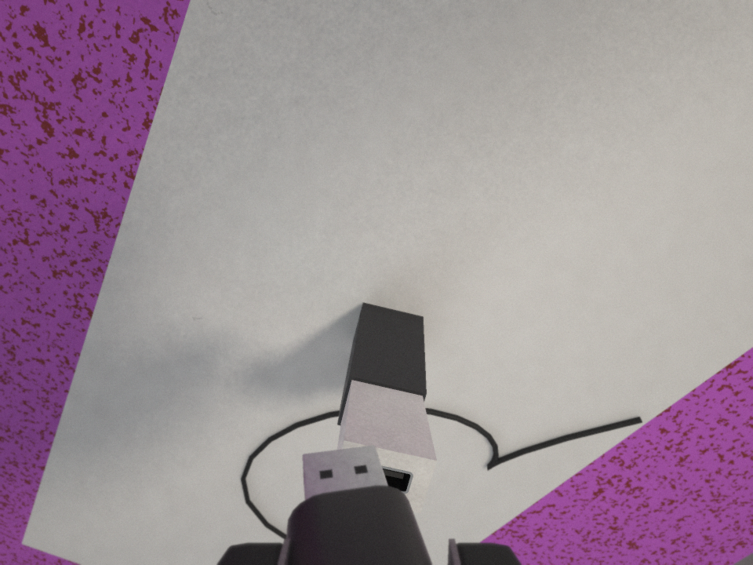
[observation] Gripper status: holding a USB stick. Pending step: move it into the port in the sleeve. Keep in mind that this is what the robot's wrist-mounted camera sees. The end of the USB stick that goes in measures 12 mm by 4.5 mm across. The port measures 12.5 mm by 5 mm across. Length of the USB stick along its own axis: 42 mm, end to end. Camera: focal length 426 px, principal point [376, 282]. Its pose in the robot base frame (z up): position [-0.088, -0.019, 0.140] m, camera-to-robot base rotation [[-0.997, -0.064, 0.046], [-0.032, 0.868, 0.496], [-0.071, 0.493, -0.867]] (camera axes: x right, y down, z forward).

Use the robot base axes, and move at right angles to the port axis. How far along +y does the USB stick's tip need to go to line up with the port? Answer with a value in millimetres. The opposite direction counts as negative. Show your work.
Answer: Move right ≈ 8.6 mm, along [-1.00, 0.01, -0.06]
Move to the far side ≈ 22.8 mm, along [-0.01, 0.96, 0.30]
y: 8.6 × 0.01 + 22.8 × 0.96 = 22.0 mm
So: 22.0
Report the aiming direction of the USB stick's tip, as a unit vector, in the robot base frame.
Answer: [0.26, 0.26, -0.93]
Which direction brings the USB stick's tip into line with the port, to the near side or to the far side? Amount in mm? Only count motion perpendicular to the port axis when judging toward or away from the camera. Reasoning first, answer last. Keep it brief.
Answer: Tip at [339, 460], port at [383, 477]
Gap along the axis ≈ 26.2 mm
Pushed straight in, it lands at [349, 387]
Its miss has a component of 88.8 px to the near side
Scale that way ≈ 3.89 px/mm
Offset = 88.8 / 3.89 = 22.8 mm
So: far side, 22.8 mm
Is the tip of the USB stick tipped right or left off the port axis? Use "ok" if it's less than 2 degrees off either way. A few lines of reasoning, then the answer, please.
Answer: Tip at [339, 460]
10 mm back along its center line: [347, 505]
If it were straight, that would be at [333, 504]
The difference has a component of 14.2 px right
At about 7.01 px/mm, that's 14.2 / 7.01 = 2.0 mm
Its tail end leans asin(2.0 / 10) = 12° that way, so its tip points left
So: left
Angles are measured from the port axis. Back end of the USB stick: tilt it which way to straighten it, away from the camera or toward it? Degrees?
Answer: Toward the camera, 2°
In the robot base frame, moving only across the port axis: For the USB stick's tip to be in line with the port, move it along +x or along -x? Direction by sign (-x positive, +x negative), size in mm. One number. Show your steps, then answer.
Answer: Move right ≈ 8.6 mm, along [-1.00, 0.01, -0.06]
Move to the far side ≈ 22.8 mm, along [-0.01, 0.96, 0.30]
x: 8.6 × -1.0 + 22.8 × -0.01 = -8.8 mm
So: 8.8
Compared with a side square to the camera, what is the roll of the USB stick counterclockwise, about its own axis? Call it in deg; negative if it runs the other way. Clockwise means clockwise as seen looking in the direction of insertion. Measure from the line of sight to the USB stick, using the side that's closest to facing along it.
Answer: -8
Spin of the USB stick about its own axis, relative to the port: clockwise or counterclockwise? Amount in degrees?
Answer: counterclockwise, 14 degrees
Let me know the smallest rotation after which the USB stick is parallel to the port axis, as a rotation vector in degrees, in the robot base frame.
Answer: [2, 11, 4]
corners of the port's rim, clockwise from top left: [359, 463], [411, 474], [405, 492], [355, 481]
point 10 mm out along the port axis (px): [383, 508]
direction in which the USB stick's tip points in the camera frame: [-0.20, -0.25, 0.95]
